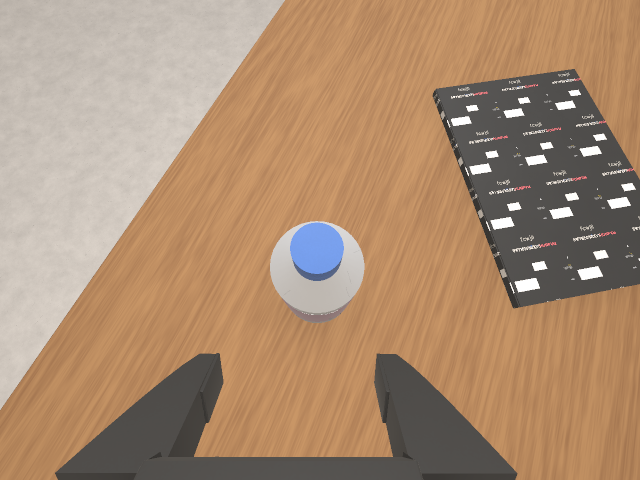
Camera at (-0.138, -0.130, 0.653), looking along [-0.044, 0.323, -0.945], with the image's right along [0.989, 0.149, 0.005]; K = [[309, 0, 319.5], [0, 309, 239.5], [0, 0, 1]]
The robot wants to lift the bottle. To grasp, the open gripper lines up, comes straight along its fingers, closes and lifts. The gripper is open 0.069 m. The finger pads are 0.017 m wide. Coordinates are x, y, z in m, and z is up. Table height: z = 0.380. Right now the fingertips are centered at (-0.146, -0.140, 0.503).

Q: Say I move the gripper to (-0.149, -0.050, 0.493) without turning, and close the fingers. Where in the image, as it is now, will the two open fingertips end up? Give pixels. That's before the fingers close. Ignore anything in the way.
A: (261, 198) and (381, 199)

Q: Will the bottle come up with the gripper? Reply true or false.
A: false

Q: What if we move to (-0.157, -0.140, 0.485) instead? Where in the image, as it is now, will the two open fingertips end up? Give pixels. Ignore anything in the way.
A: (210, 361) and (346, 362)

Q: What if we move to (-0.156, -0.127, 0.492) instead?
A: (214, 335) and (353, 336)

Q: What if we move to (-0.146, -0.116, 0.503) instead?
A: (234, 314) and (379, 314)

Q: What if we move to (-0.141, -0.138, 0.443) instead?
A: (258, 360) and (367, 360)

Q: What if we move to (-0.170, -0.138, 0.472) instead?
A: (196, 353) and (322, 353)

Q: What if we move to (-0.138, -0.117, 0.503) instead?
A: (250, 318) and (396, 318)

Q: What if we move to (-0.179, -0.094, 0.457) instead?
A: (210, 278) and (318, 279)
